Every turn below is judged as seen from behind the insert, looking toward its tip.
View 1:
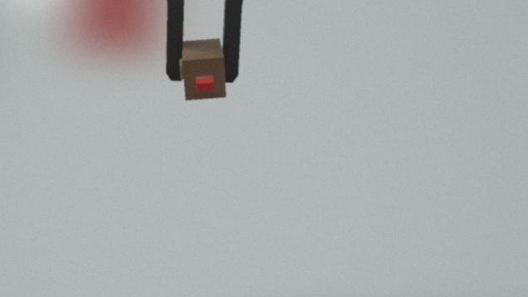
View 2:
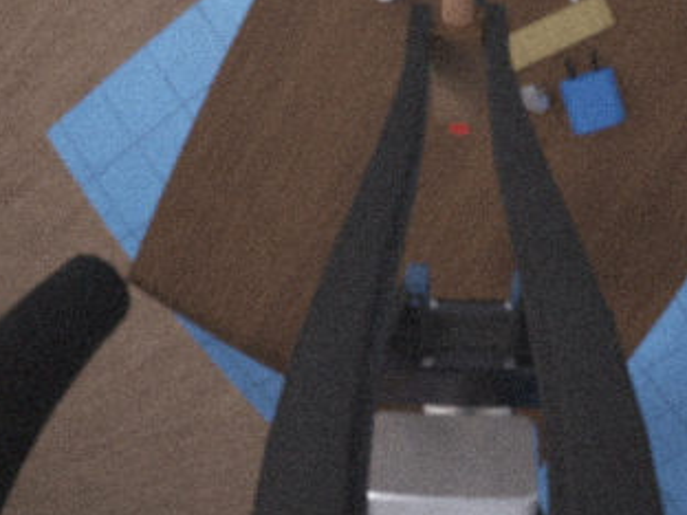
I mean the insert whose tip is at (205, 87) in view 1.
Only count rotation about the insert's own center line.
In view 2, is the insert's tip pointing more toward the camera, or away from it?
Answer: Away
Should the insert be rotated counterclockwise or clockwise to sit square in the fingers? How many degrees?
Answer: Counterclockwise, 6.3 degrees
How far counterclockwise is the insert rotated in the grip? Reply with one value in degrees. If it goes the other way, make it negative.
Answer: -6.3
